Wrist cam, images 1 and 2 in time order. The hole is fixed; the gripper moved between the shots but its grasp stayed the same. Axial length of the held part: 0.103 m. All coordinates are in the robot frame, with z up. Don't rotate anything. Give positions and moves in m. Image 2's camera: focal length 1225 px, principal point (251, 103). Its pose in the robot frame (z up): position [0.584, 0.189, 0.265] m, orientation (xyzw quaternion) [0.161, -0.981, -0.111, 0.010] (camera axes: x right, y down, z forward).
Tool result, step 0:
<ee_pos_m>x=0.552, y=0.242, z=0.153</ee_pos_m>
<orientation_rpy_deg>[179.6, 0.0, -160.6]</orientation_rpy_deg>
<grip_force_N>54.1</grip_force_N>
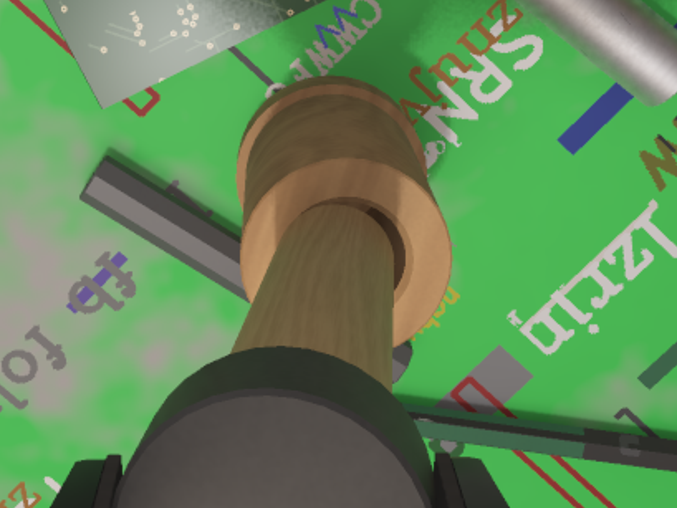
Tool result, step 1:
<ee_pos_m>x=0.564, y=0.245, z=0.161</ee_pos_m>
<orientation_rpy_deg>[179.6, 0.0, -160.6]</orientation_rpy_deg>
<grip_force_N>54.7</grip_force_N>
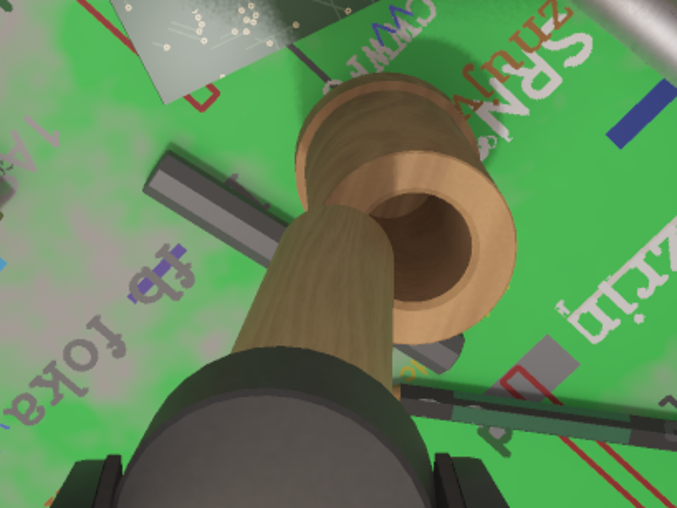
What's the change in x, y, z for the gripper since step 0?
x=0.012, y=0.003, z=0.008
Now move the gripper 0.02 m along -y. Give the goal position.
x=0.564, y=0.225, z=0.161
